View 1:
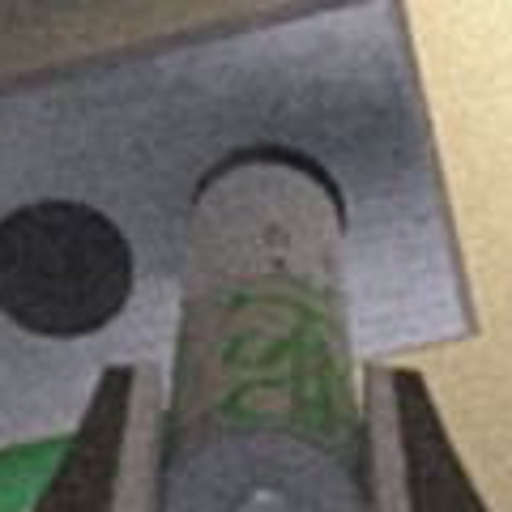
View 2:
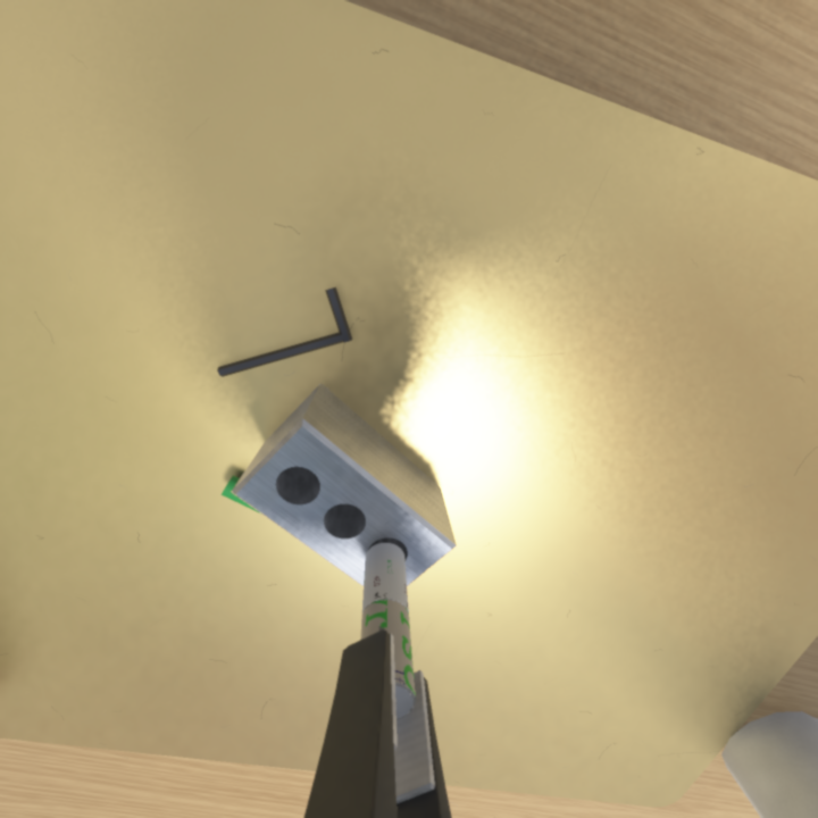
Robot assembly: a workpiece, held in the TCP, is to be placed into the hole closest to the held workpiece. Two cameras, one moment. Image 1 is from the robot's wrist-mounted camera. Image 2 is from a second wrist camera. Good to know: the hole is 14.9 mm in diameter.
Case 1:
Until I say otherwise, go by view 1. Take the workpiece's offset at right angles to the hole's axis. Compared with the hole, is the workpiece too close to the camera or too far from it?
Too far
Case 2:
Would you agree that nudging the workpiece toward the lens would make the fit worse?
No
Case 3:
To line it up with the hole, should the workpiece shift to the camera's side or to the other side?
the camera's side
